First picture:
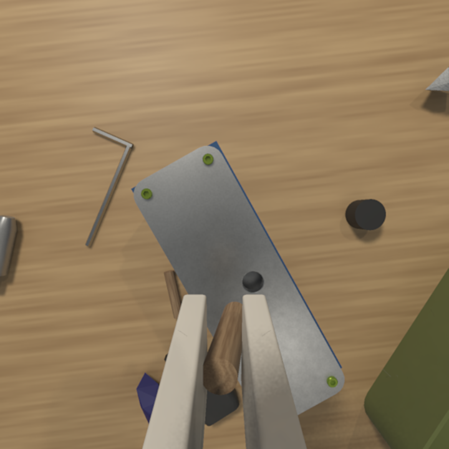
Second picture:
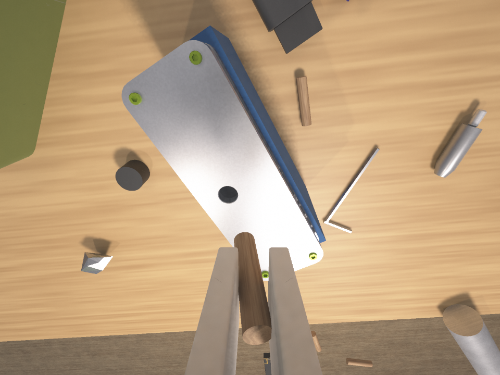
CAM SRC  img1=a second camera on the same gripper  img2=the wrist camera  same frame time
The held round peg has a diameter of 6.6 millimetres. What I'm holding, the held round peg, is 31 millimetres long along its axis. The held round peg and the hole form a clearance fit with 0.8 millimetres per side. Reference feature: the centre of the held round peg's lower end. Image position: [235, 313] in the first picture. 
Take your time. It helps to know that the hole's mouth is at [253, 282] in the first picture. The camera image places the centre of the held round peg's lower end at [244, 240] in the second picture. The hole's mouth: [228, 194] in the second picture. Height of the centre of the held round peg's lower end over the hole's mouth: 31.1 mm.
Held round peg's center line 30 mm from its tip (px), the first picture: [219, 374]
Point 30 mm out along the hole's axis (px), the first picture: [265, 308]
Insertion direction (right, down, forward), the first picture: [-0.02, -0.05, 1.00]
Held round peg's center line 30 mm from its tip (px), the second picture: [257, 331]
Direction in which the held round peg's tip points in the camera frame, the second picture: [-0.13, -0.45, 0.88]
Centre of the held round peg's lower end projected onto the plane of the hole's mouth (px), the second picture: [247, 193]
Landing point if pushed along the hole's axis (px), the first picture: [230, 284]

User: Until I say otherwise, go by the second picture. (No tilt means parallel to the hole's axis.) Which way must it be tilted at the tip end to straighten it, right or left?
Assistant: right

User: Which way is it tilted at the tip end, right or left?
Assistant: left

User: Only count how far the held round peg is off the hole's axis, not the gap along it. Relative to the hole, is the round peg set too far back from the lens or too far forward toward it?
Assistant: Too far forward toward the lens, 2 mm.

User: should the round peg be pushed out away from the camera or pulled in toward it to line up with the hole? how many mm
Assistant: pushed out away from the camera, 2 mm

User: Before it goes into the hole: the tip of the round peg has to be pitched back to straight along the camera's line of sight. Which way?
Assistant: Toward the lens

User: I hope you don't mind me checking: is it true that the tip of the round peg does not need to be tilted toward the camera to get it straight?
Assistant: No

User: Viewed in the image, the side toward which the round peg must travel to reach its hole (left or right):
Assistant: Left

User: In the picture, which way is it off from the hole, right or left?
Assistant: right

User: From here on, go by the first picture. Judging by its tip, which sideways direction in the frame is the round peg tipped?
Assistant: Right
